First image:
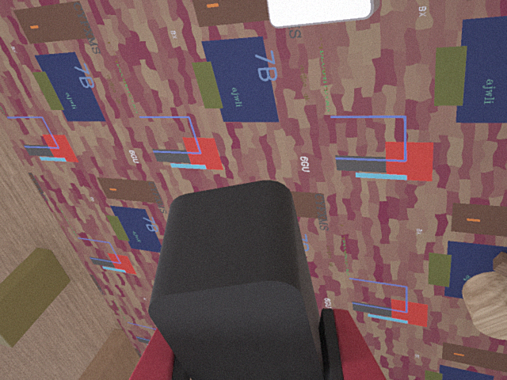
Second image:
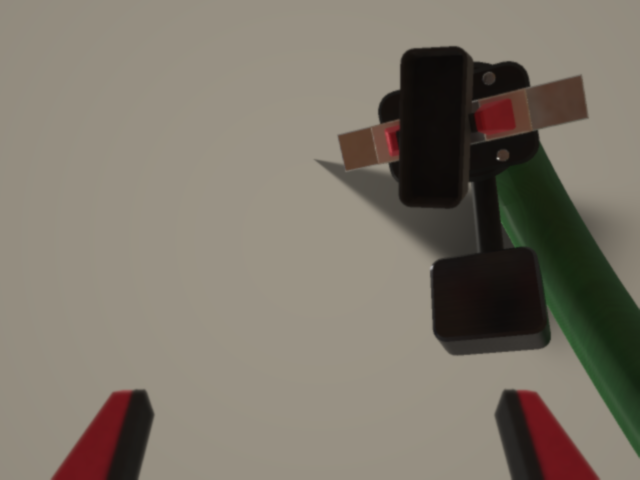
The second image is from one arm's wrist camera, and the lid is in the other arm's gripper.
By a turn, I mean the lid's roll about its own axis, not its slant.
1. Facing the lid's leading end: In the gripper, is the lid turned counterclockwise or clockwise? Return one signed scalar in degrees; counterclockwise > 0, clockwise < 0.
-13

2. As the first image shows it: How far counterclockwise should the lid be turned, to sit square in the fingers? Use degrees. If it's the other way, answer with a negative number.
-13

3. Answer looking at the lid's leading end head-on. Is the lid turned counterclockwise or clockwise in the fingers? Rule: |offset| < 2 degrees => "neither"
Clockwise

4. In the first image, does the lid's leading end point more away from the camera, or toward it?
Away
